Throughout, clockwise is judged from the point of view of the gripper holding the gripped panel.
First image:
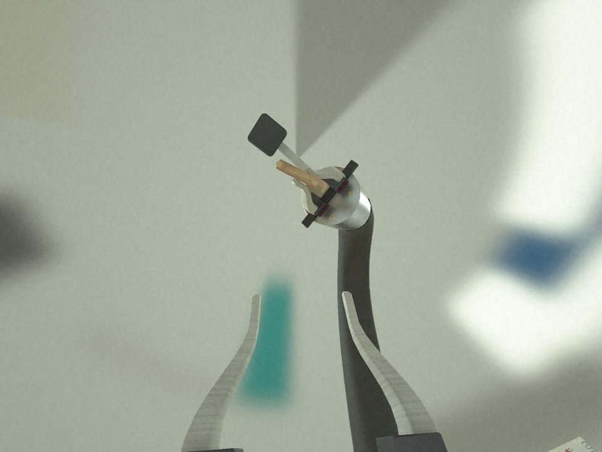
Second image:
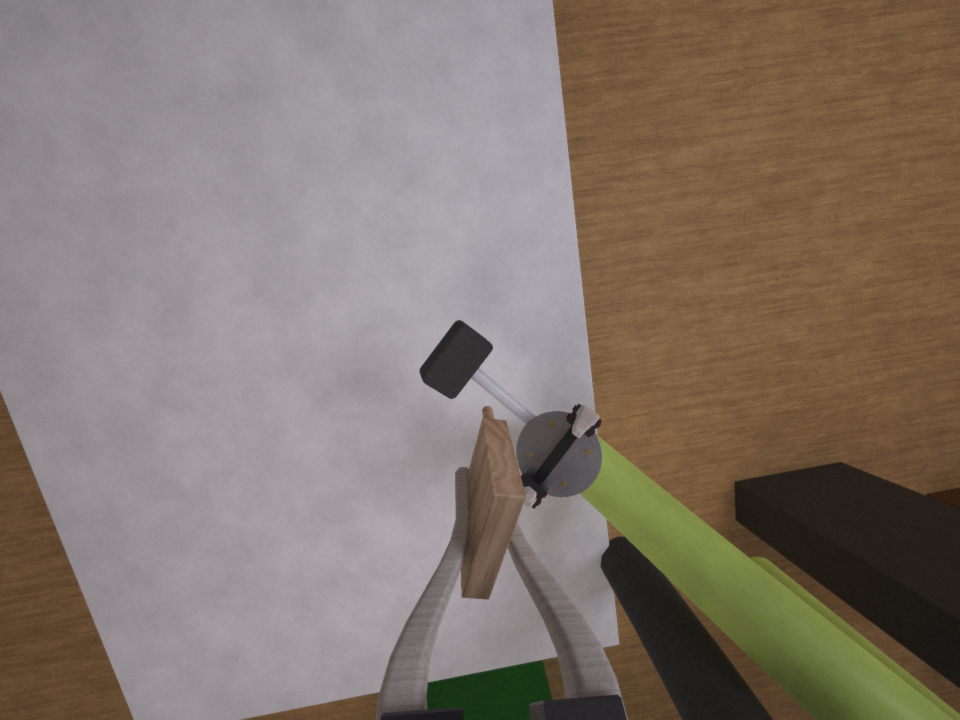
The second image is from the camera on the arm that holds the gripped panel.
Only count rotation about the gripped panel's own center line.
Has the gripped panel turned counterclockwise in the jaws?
no
